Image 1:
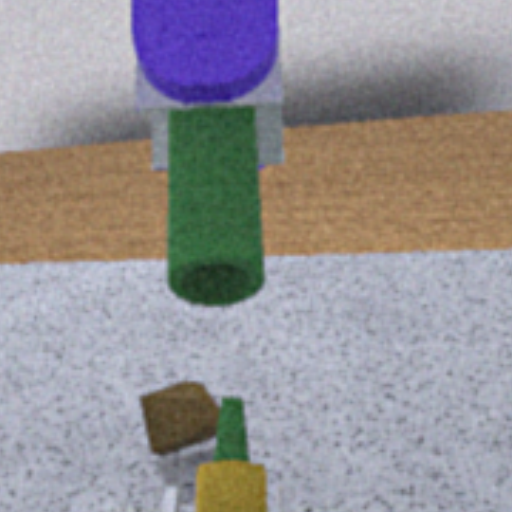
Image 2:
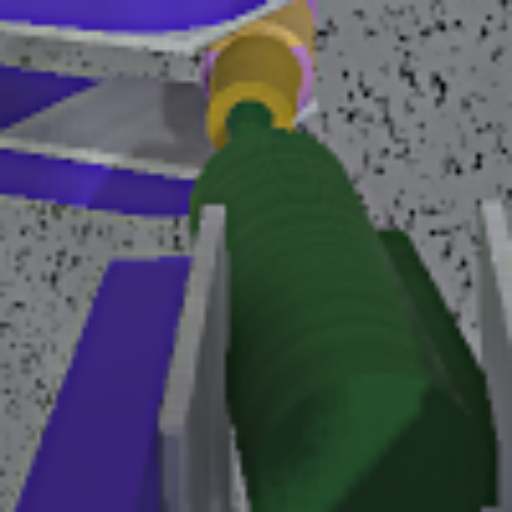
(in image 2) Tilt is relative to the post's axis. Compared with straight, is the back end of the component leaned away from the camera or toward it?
Toward the camera
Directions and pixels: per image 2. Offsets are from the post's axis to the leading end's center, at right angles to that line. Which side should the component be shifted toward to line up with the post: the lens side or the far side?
the far side
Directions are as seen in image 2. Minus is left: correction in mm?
-2.7 mm
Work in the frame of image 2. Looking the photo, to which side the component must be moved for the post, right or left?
Left
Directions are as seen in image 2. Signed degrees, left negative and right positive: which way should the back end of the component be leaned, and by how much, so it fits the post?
-9°
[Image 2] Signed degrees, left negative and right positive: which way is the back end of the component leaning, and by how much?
+9°
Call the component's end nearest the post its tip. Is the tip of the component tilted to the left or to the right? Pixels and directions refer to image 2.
The tip is tilted to the left.
